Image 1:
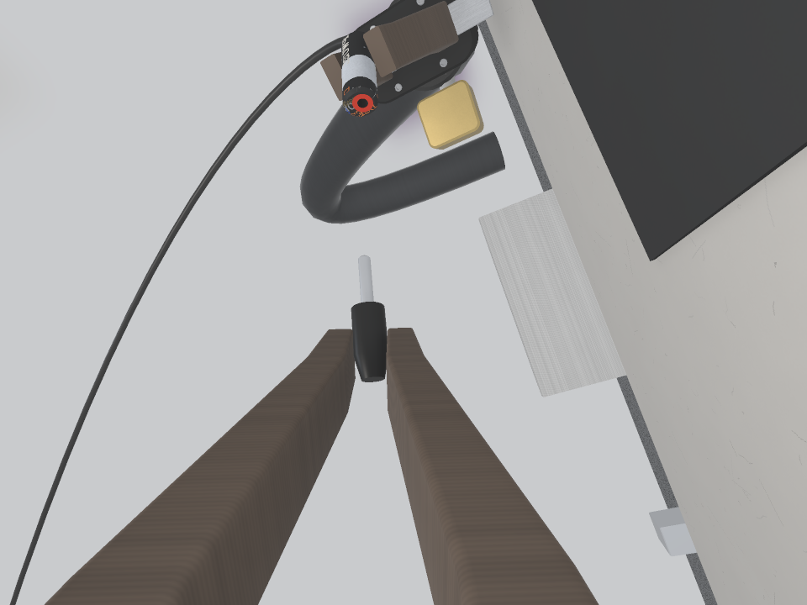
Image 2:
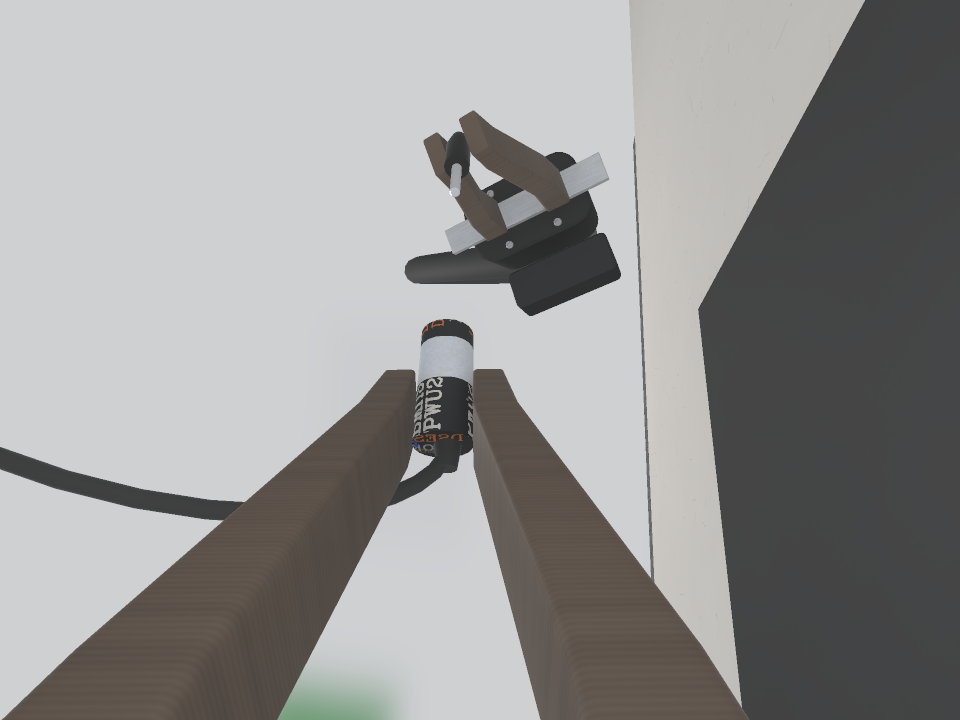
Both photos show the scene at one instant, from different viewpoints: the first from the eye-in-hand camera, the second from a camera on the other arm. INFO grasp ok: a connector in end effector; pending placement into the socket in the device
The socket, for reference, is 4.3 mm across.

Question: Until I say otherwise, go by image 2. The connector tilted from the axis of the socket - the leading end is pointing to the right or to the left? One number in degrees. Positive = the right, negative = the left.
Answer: -1

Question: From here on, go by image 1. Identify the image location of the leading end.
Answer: x=364, y=257

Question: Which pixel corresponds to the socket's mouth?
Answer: x=362, y=103

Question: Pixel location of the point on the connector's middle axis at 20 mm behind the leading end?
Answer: x=368, y=314

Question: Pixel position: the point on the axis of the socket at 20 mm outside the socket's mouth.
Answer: x=364, y=140

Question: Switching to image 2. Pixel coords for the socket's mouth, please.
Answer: x=451, y=332

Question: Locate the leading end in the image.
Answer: x=454, y=193

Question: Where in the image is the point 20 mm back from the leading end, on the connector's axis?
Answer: x=457, y=164

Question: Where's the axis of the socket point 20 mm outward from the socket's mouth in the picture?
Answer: x=453, y=283

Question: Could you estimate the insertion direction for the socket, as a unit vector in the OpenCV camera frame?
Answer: [0.01, 0.79, -0.61]

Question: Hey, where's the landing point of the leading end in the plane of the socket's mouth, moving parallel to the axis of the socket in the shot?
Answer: x=448, y=337

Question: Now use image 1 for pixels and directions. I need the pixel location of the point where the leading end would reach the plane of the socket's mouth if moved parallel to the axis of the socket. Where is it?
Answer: x=357, y=100

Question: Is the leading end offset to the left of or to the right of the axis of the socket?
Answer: Left
